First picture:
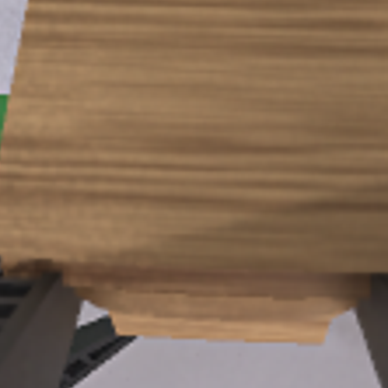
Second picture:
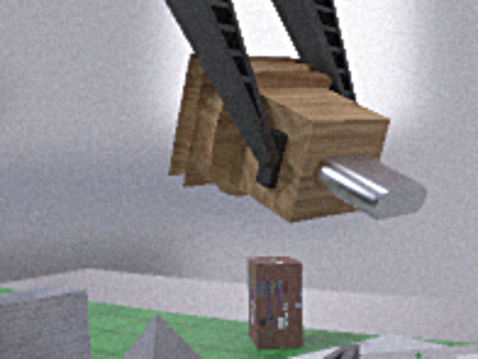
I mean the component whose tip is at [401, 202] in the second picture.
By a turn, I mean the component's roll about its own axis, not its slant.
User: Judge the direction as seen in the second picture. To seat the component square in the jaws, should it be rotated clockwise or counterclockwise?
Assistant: clockwise
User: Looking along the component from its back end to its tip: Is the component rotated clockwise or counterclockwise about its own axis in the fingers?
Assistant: clockwise
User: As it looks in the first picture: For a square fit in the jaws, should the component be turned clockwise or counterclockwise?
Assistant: counterclockwise
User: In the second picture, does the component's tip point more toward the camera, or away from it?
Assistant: toward
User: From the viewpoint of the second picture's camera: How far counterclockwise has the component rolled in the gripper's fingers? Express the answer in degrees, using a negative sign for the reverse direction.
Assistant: 5.0
